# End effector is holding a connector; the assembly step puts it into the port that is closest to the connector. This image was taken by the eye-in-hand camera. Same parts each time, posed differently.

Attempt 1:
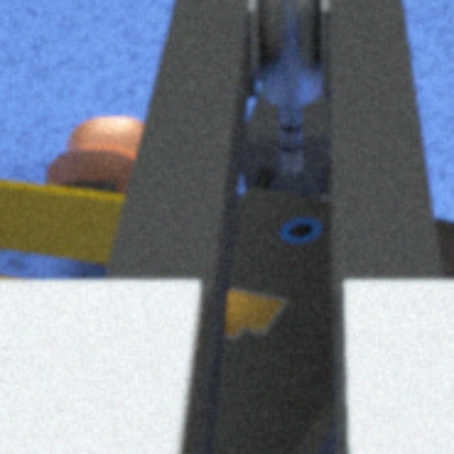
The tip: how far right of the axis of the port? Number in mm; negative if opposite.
-0.1
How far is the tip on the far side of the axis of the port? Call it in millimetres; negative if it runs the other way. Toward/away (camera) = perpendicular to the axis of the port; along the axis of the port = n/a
1.3
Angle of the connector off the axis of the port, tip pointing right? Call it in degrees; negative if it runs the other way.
-7
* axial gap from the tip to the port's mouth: 10.4 mm

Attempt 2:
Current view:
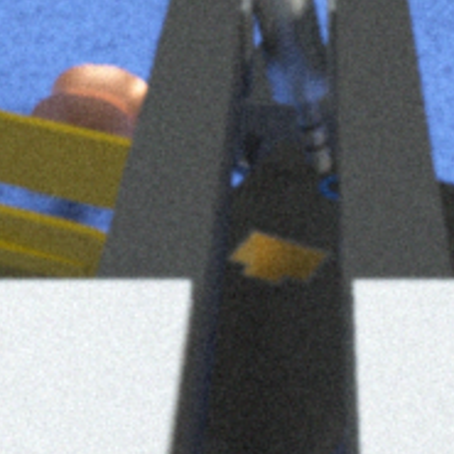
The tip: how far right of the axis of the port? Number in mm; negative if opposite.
-3.0
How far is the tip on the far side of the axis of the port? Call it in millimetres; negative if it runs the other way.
0.0
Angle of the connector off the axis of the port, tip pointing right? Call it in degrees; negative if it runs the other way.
12
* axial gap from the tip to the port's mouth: 3.0 mm

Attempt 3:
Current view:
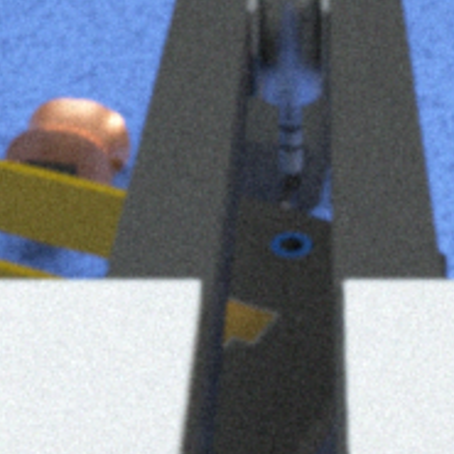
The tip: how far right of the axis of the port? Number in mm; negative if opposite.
0.0
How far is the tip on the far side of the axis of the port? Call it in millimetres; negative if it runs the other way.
0.2
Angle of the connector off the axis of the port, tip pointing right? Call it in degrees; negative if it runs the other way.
0
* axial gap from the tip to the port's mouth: 13.8 mm

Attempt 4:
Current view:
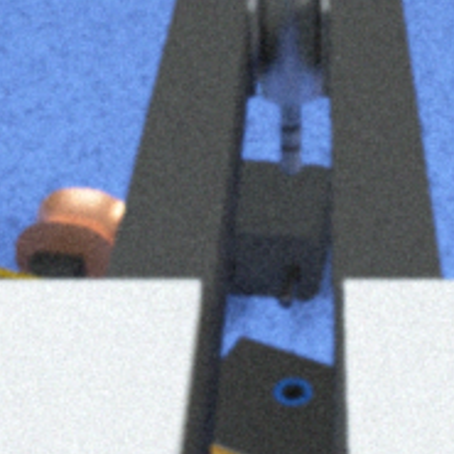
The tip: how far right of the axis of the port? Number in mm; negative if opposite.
-0.1
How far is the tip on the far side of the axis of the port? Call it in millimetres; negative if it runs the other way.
-2.8
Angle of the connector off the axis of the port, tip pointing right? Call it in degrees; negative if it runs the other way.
0
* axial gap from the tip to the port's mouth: 45.2 mm

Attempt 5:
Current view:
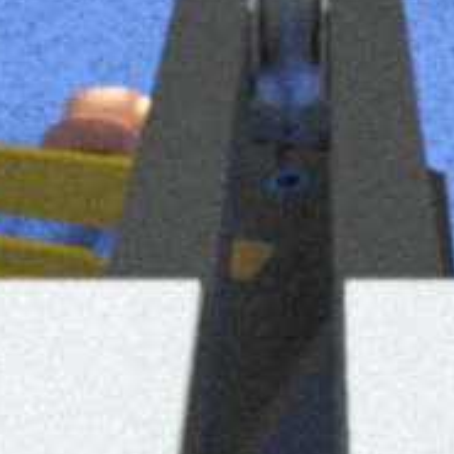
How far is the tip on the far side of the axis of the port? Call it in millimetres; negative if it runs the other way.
-1.0
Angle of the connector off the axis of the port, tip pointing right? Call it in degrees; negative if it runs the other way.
-10
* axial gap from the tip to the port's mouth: 3.2 mm

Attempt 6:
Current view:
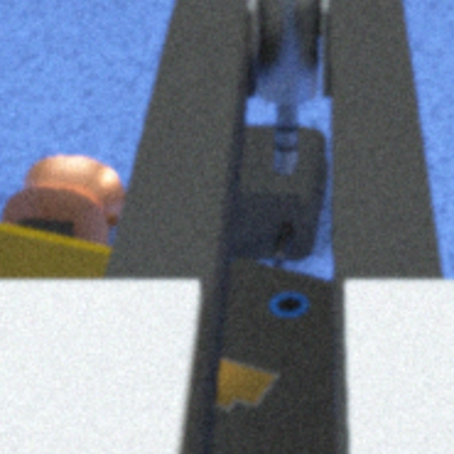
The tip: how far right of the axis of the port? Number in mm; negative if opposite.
0.1
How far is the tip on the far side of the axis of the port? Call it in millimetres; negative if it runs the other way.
-3.9
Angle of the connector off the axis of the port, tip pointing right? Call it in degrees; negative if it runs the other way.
-4
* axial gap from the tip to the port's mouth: 27.8 mm

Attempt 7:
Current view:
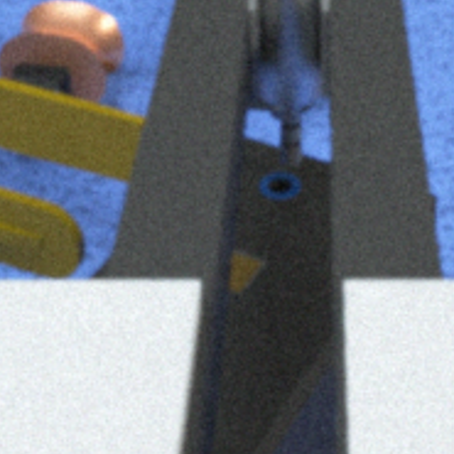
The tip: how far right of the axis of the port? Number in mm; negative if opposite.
1.9
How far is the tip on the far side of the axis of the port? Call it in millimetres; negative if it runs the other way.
1.6
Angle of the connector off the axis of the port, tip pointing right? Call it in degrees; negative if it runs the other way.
0
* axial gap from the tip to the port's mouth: 3.2 mm

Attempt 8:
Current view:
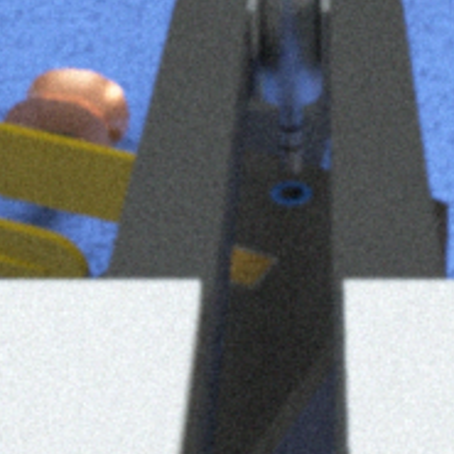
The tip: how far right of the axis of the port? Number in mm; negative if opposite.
0.0
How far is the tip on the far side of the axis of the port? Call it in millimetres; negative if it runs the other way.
0.0
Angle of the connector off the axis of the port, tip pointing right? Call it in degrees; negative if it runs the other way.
0
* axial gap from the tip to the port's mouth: 4.3 mm
